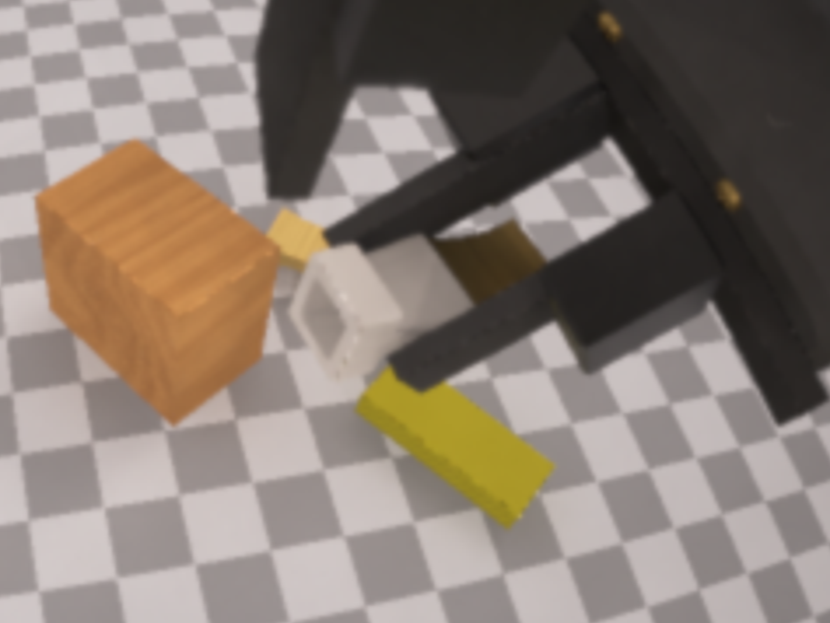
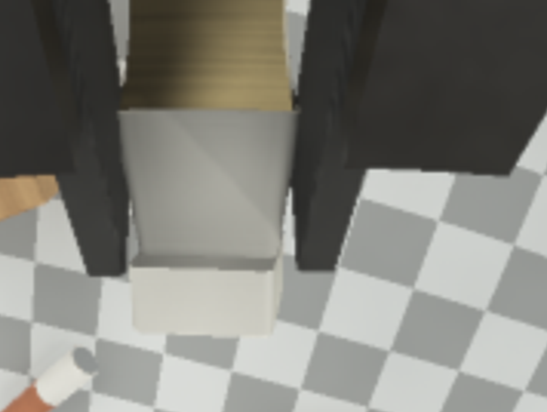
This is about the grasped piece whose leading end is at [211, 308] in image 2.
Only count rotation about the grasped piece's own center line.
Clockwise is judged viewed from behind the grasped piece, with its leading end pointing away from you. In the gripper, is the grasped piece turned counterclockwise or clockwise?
clockwise
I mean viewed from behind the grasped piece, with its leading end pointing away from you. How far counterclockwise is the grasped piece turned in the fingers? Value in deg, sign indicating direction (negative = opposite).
-10
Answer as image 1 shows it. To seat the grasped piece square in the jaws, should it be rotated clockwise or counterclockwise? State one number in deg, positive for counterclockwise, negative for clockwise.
-10
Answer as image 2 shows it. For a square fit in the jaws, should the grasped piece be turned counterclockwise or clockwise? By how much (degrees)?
counterclockwise, 10°
